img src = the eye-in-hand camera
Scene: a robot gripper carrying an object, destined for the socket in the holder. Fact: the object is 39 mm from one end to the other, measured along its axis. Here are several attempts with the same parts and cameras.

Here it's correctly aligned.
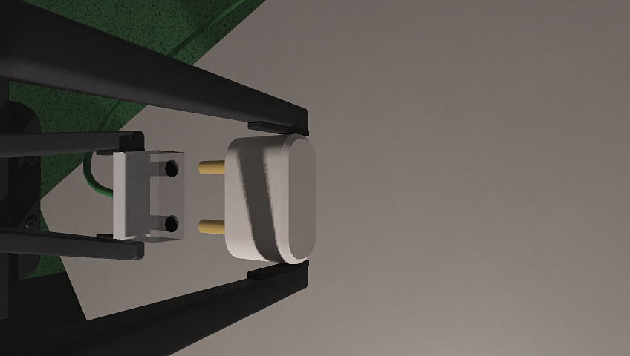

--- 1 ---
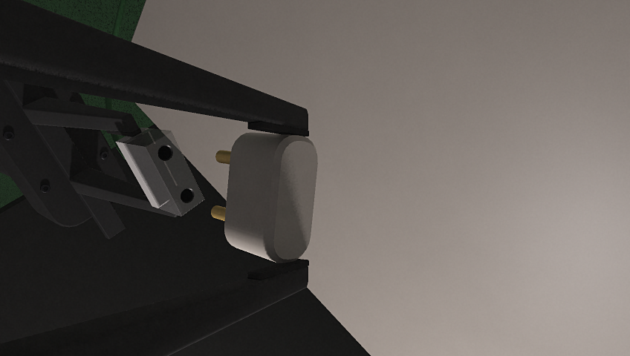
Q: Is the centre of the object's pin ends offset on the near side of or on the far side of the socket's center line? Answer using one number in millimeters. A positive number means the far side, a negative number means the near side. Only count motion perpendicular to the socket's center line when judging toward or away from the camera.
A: 2.0
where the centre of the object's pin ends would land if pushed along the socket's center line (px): [181, 175]
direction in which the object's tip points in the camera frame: [-0.72, -0.12, 0.69]

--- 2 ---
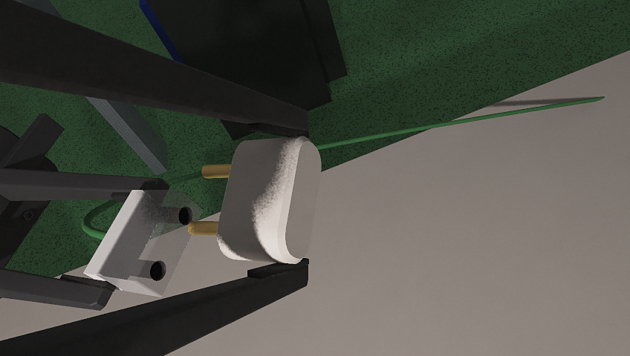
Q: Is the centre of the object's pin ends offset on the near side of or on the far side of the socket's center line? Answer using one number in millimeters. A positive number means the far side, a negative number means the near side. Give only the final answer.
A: 7.4
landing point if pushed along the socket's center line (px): [193, 199]
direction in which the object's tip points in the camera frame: [-0.89, 0.02, 0.46]

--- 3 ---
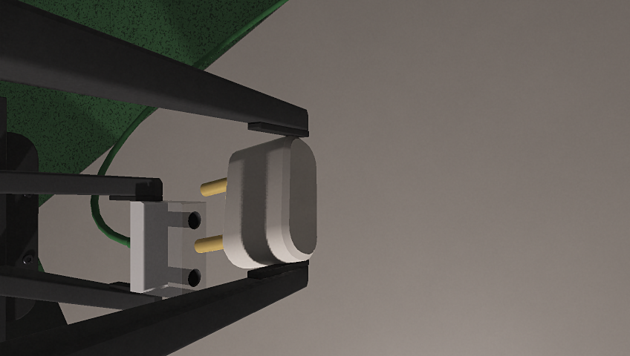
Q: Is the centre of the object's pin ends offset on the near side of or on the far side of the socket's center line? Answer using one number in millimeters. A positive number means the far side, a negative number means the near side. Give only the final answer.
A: -3.3
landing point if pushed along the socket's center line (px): [190, 217]
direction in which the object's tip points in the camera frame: [-0.86, 0.20, 0.47]

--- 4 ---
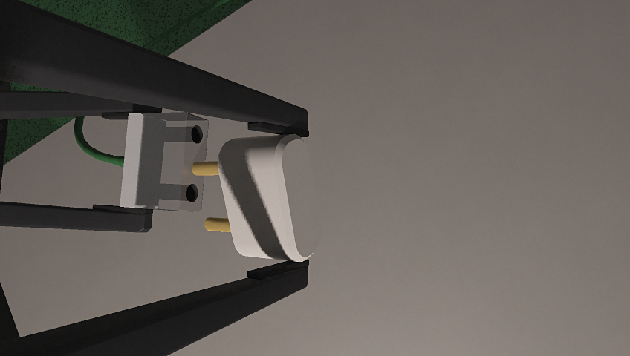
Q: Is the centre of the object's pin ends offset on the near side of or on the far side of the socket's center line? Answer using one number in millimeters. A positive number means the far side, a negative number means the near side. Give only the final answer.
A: 3.0
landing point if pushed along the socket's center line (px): [199, 196]
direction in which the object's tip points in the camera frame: [-0.86, 0.00, 0.51]

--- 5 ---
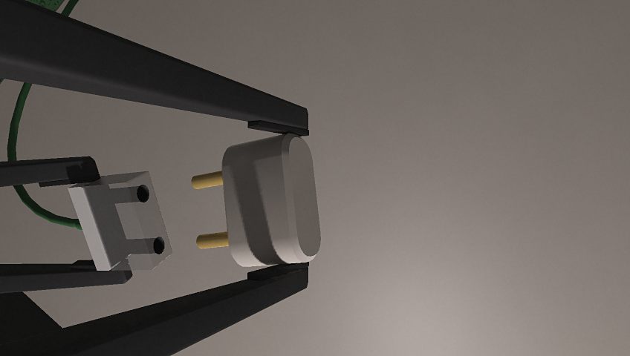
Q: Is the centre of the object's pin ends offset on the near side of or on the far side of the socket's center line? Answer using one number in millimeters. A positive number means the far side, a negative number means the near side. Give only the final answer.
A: -1.4
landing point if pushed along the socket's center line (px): [148, 215]
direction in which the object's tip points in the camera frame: [-0.89, 0.14, 0.43]

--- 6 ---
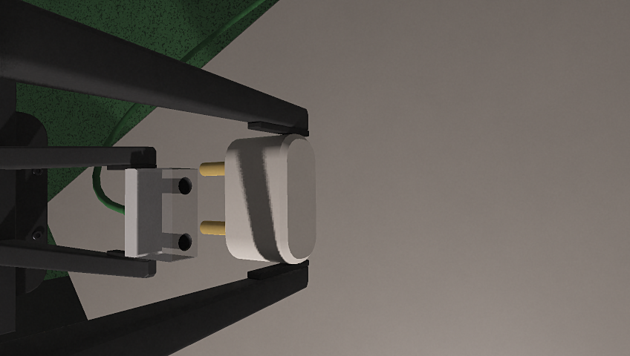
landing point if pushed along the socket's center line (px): [185, 197]
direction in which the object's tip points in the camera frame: [-0.85, 0.02, 0.53]

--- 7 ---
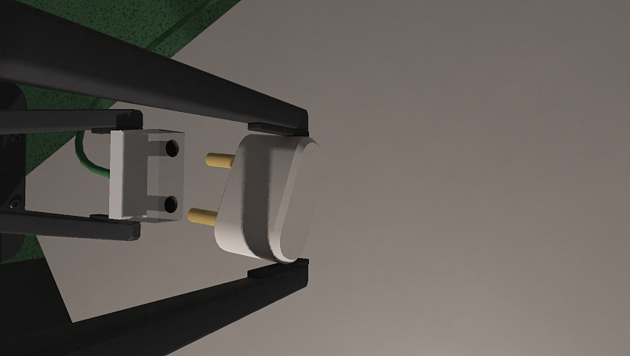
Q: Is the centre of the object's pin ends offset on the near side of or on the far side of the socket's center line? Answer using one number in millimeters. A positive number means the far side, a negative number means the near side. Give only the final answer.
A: -0.2
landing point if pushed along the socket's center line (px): [171, 185]
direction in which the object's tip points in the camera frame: [-0.87, -0.10, 0.48]
